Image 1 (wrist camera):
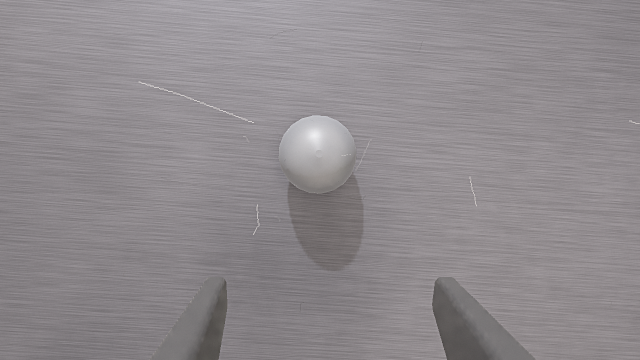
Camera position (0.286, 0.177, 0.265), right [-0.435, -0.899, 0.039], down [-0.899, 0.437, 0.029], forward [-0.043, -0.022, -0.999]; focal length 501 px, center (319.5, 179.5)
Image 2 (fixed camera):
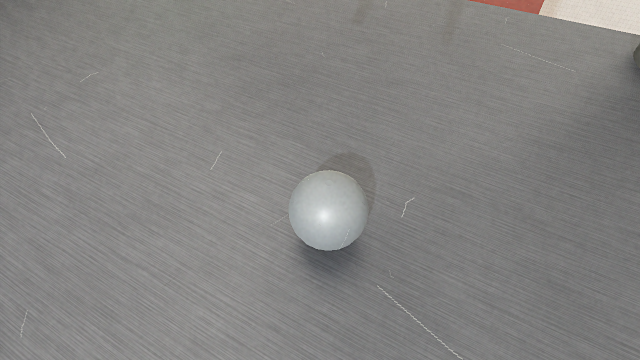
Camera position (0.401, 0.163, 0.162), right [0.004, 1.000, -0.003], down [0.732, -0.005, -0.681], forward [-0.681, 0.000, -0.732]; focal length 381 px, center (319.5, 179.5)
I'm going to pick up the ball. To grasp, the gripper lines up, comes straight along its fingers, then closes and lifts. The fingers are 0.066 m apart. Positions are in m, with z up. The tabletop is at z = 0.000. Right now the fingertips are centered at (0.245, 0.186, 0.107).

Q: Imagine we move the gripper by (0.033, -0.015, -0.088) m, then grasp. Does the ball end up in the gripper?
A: Yes.

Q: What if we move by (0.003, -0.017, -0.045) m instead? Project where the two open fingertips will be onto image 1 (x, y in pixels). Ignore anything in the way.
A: (277, 240) and (438, 241)

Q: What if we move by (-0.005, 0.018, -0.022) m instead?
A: (197, 311) and (379, 310)

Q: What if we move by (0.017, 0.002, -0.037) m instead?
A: (215, 233) and (384, 234)
